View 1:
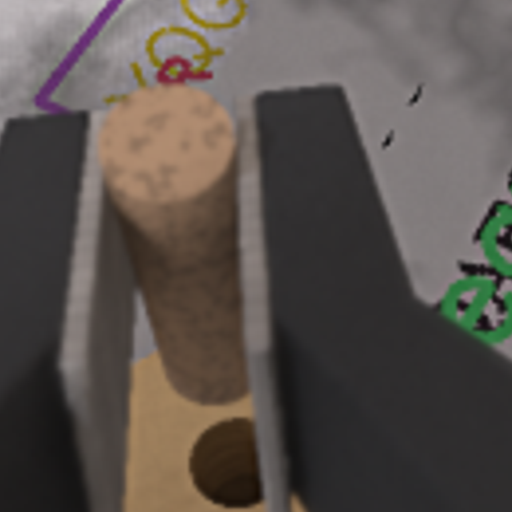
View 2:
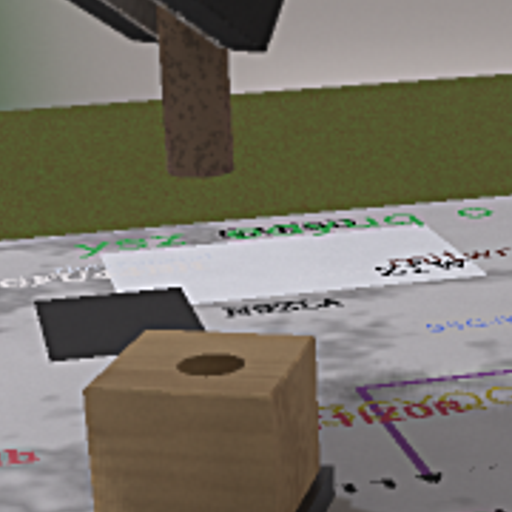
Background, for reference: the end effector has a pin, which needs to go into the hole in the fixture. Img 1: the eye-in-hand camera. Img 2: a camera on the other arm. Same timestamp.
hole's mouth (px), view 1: [237, 462]
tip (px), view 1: [215, 357]
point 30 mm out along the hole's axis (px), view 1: [209, 347]
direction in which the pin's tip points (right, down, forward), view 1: [0.10, 0.61, 0.79]
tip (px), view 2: [200, 170]
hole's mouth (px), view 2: [211, 364]
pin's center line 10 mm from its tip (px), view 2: [196, 95]
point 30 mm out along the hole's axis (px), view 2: [197, 153]
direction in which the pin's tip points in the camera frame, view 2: [0.03, 0.92, 0.39]
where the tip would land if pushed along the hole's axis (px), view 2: [212, 365]
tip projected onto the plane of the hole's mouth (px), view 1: [240, 461]
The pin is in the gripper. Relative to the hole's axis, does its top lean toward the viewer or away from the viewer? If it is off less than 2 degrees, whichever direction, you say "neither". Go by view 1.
neither
